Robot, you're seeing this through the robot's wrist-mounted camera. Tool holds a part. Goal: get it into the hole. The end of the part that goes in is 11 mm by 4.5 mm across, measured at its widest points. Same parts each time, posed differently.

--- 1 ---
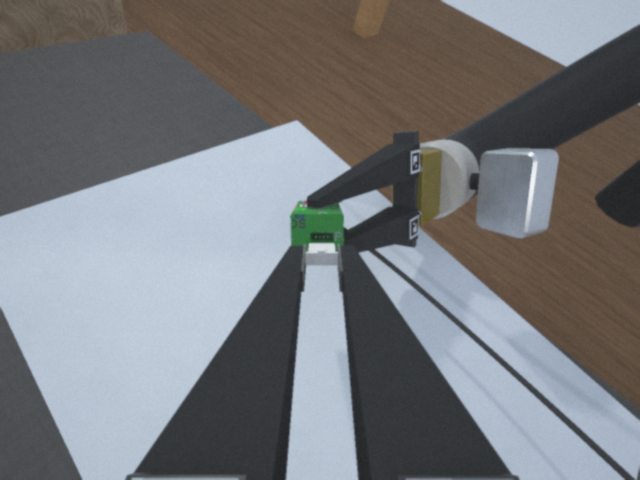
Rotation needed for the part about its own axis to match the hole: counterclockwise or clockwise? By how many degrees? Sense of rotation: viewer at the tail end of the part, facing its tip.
0°
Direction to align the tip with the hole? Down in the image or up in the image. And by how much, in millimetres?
0 mm
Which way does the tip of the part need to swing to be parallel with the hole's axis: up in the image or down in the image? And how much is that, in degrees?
0°
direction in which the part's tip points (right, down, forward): [0.01, -0.24, 0.97]

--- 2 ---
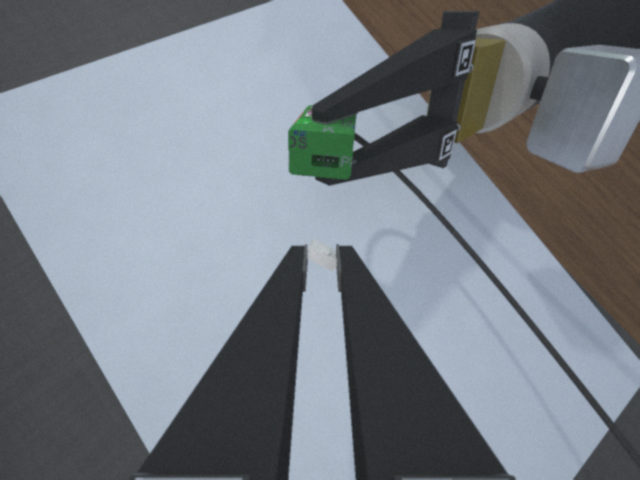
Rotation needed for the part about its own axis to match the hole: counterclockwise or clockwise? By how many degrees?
23° counterclockwise
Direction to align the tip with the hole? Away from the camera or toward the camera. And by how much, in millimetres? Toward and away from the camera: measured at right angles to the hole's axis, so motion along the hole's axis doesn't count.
34 mm toward
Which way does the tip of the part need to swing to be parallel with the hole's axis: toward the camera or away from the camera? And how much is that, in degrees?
19° toward
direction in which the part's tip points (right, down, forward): [0.01, -0.24, 0.97]

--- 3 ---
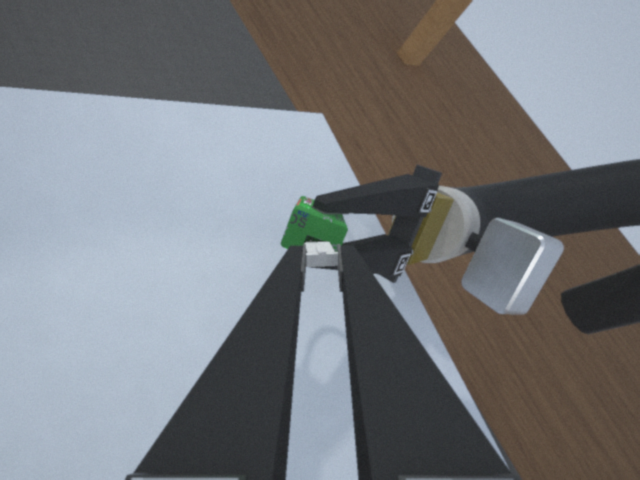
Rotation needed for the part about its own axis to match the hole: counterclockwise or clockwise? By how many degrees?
21° clockwise
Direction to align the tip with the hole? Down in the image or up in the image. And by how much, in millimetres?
0 mm
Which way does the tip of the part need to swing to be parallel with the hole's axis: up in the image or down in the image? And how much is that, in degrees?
3° down
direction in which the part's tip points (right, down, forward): [-0.14, -0.29, 0.95]

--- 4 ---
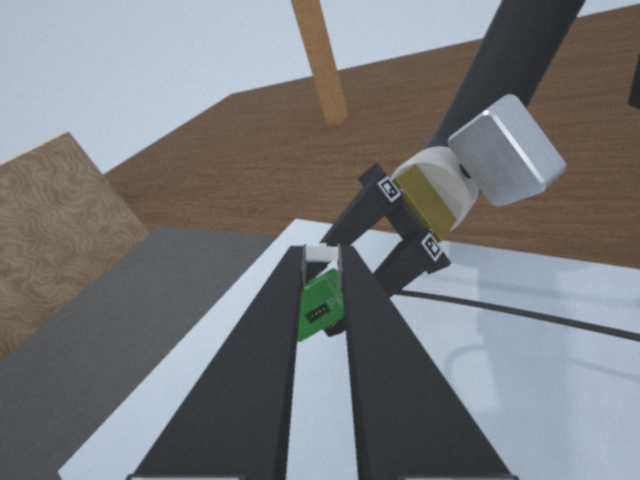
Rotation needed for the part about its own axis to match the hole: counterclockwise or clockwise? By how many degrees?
33° counterclockwise
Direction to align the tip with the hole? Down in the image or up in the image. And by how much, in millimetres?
26 mm down
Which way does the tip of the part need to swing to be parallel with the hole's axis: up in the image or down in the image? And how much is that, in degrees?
8° up
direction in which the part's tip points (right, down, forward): [-0.08, 0.13, 0.99]

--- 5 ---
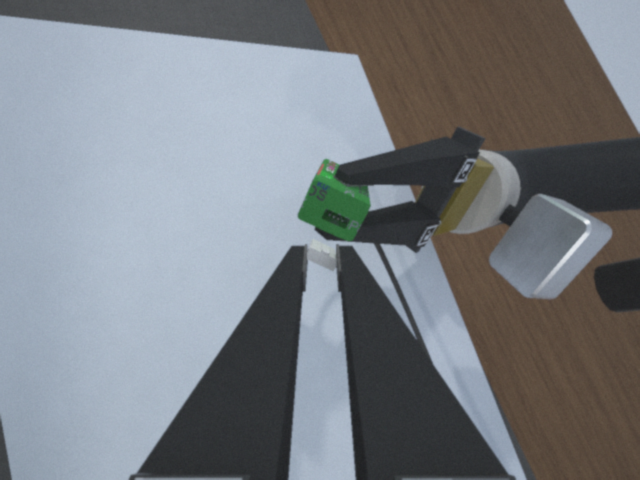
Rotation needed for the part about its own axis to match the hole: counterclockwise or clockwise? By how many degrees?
1° counterclockwise
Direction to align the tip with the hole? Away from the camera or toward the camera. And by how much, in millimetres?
14 mm toward
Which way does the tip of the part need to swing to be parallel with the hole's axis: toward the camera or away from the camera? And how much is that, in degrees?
10° toward
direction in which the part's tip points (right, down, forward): [0.01, -0.24, 0.97]

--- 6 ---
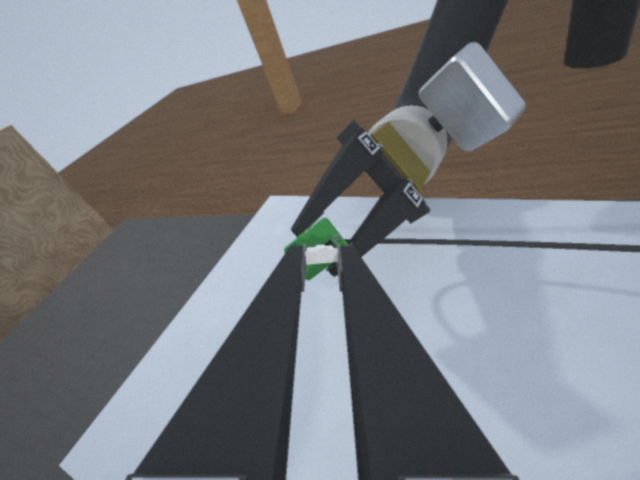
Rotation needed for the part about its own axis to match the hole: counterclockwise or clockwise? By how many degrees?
33° counterclockwise
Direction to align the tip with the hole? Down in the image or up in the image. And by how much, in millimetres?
0 mm
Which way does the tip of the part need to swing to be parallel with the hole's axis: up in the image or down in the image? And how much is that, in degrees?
2° down
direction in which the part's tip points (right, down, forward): [-0.05, -0.08, 1.00]
